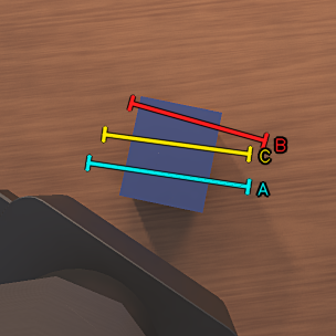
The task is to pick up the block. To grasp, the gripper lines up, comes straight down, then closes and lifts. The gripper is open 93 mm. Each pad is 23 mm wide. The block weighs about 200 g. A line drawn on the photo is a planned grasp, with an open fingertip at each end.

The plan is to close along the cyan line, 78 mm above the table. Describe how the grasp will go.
The fingers miss it, and close on air.
